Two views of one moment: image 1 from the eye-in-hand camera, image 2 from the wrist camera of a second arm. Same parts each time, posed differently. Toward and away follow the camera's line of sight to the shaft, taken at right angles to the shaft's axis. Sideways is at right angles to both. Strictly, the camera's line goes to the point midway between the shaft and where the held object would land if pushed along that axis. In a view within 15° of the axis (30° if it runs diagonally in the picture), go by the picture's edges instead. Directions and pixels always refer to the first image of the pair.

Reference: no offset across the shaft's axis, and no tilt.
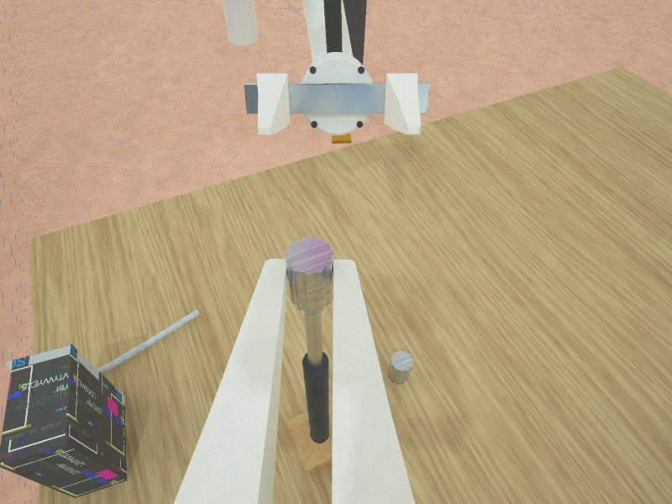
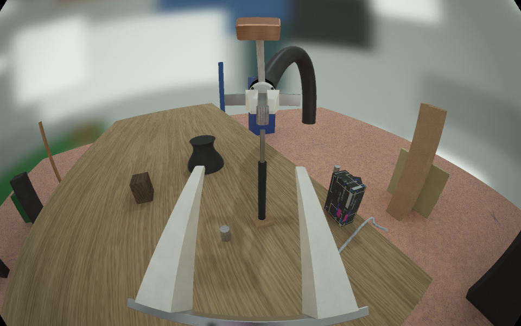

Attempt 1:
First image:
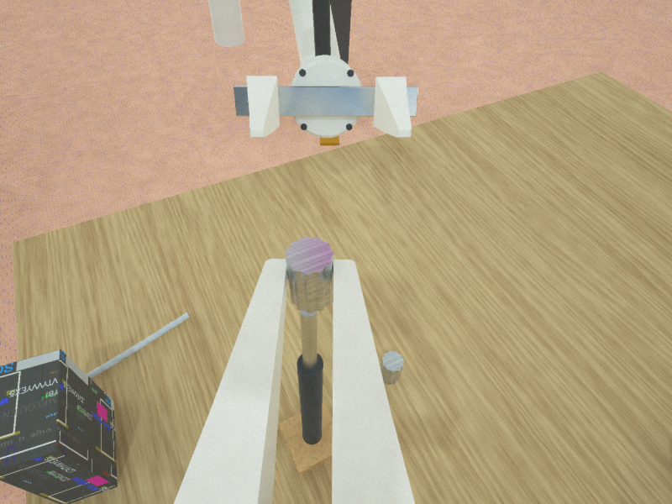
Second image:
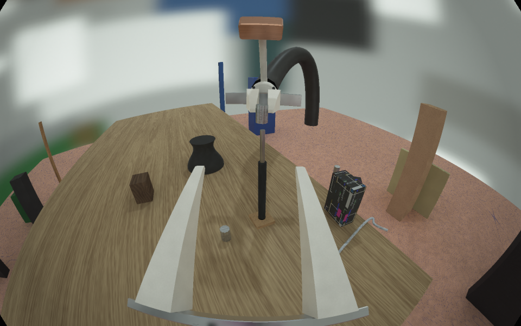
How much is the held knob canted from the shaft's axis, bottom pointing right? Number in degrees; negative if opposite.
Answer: 1.3

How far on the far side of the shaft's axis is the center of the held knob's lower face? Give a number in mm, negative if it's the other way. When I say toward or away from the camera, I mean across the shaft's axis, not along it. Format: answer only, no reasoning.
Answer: -0.3

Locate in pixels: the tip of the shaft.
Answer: (308, 309)

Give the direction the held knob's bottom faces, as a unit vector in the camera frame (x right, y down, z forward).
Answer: [-0.01, 0.63, 0.77]

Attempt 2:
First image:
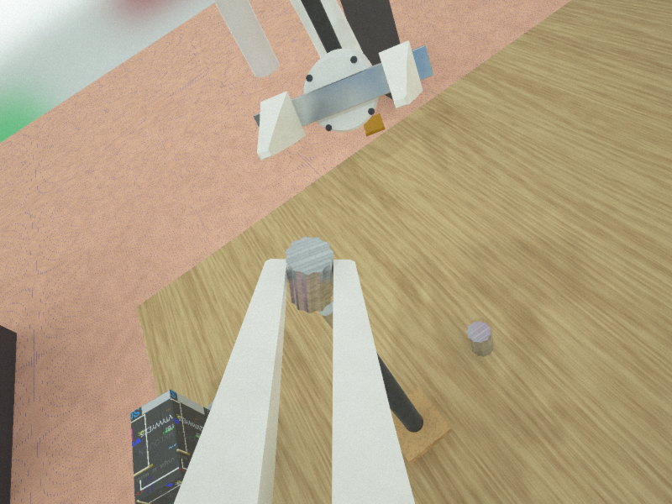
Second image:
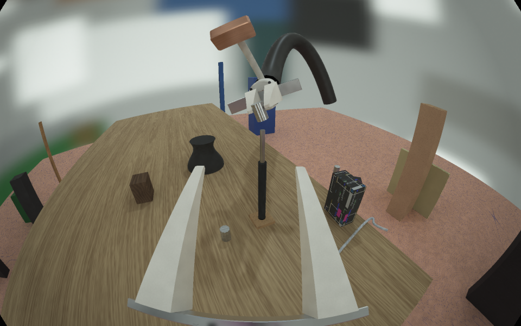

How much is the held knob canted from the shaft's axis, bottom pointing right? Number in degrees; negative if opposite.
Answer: -18.4

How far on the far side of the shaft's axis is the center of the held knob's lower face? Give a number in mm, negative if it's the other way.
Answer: -1.3

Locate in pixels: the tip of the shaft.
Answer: (326, 308)

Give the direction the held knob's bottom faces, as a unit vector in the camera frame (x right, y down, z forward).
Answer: [-0.01, 0.63, 0.77]

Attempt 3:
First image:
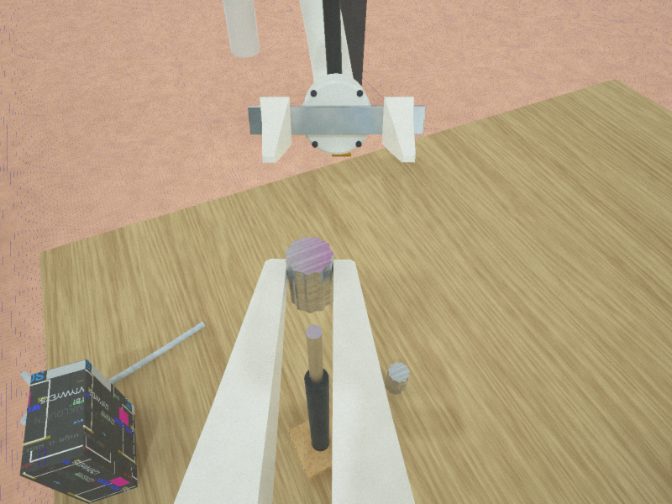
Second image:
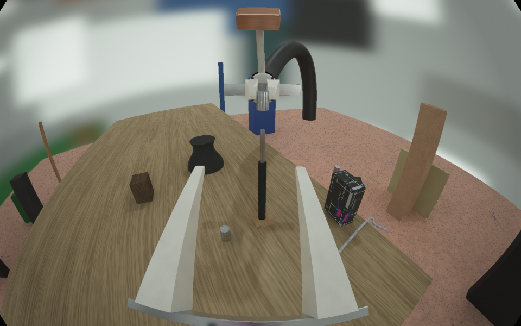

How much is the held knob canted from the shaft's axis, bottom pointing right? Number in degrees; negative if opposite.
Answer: 0.0

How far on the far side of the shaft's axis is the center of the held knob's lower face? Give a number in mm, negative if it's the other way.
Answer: 0.1

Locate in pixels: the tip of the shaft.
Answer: (313, 331)

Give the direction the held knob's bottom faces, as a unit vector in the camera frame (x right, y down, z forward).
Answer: [-0.01, 0.63, 0.77]

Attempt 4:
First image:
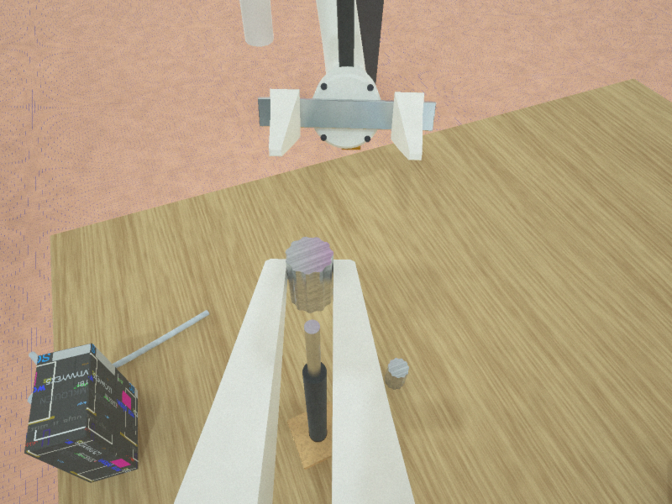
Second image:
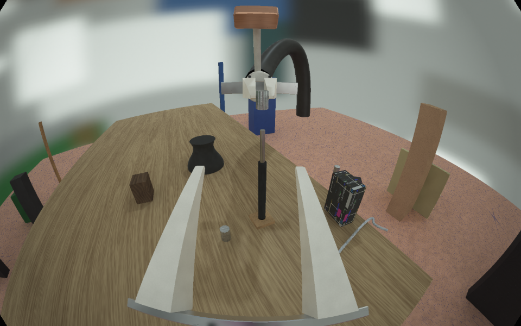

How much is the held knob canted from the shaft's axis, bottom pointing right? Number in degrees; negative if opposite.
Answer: 0.2

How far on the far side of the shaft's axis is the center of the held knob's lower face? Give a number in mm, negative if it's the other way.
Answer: -2.0

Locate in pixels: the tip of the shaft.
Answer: (312, 326)

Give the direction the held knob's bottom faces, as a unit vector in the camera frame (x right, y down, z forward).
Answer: [-0.01, 0.63, 0.77]

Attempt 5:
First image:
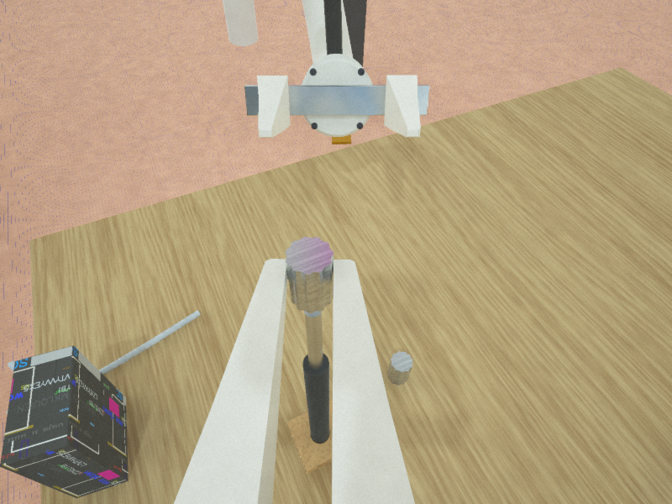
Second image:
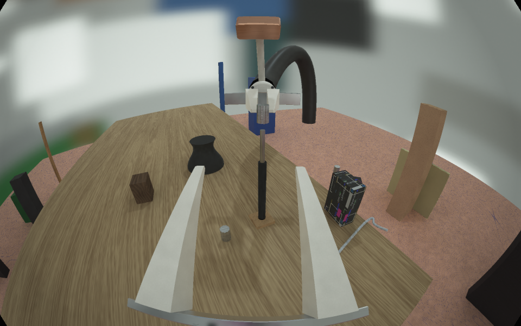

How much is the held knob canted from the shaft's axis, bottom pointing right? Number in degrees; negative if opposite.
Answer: 0.2

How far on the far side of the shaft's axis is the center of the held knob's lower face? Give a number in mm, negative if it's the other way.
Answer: 0.0

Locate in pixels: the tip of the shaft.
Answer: (312, 309)

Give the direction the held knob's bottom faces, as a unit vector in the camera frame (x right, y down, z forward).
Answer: [-0.01, 0.63, 0.77]
